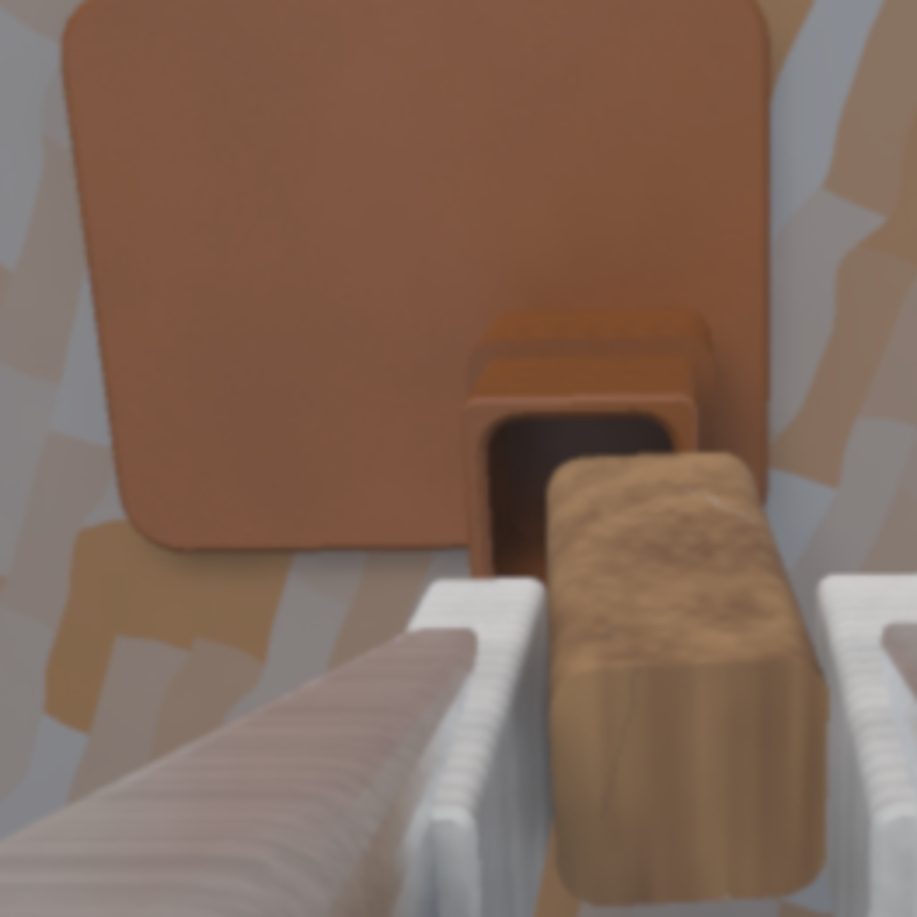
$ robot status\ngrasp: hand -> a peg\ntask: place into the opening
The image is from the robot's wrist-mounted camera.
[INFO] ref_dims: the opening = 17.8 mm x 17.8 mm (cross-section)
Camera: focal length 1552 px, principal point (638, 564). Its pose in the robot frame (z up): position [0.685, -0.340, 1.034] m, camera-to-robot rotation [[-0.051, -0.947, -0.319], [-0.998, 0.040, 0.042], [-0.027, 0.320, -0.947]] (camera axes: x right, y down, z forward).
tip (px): (652, 551)
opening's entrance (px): (581, 511)
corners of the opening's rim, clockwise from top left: (482, 421), (674, 418), (677, 599), (493, 601)
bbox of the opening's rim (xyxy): [482, 418, 677, 601]
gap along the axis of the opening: 0.0137 m
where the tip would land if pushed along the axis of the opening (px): (655, 506)
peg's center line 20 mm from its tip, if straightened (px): (647, 636)
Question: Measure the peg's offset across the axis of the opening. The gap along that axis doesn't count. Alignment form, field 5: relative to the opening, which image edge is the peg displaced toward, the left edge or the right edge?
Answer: Right edge
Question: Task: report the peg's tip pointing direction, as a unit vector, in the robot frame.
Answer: [0.08, 0.08, -0.99]
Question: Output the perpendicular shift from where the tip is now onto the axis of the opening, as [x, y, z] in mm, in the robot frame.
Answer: [-0.2, 6.9, 0.0]
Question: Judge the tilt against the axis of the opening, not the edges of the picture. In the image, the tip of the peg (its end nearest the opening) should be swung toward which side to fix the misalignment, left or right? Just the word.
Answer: right
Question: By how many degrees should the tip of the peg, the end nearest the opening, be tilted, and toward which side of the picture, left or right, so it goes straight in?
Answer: 5° to the right
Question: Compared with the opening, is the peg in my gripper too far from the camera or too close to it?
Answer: It's too close to the camera.
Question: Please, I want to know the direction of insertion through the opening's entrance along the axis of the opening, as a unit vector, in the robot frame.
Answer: [0.00, 0.00, -1.00]
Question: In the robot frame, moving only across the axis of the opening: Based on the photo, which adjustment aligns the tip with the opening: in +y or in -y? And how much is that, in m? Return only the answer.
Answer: +y, 0.0069 m
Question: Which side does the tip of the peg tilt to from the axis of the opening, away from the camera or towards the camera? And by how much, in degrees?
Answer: towards, 4 degrees
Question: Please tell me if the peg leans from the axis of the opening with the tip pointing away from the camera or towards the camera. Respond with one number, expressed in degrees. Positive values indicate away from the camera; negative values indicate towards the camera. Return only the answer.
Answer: -4
